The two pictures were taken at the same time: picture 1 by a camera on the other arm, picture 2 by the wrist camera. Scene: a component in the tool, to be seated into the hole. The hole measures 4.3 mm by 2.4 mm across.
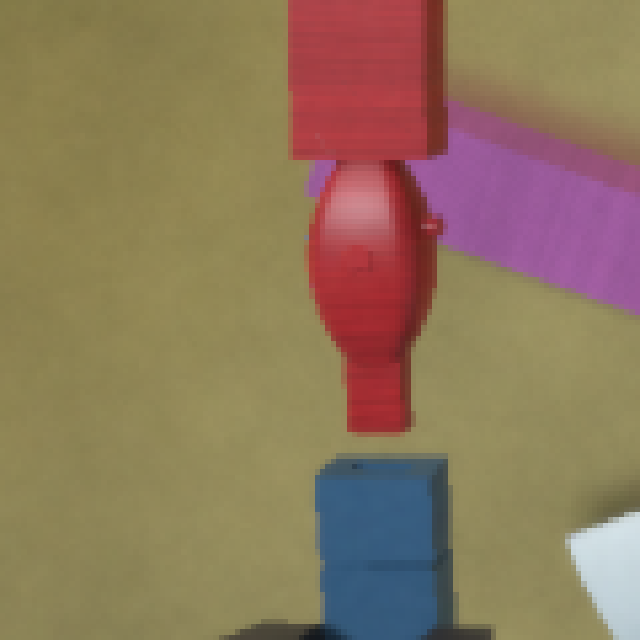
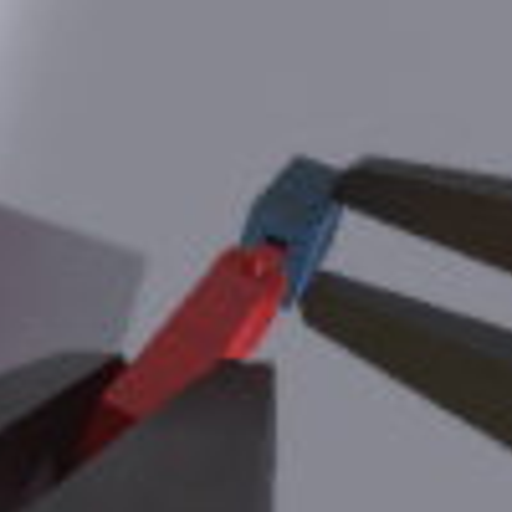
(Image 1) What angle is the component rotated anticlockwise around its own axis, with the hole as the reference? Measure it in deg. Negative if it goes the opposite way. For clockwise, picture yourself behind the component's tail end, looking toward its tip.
-6

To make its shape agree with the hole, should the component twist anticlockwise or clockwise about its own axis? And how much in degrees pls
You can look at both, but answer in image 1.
Anticlockwise, 6°

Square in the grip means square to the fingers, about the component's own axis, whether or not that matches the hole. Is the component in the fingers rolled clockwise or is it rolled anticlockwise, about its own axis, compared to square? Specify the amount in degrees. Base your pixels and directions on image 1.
Clockwise, 24°
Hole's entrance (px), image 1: (381, 466)
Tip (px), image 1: (380, 430)
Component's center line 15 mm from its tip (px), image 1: (371, 218)
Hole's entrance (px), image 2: (269, 258)
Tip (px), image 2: (264, 265)
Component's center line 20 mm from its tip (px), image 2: (218, 328)
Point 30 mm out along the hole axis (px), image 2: (196, 355)
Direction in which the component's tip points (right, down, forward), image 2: [0.01, -0.19, 0.98]
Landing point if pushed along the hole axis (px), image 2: (270, 258)
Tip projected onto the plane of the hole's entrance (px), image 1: (382, 466)
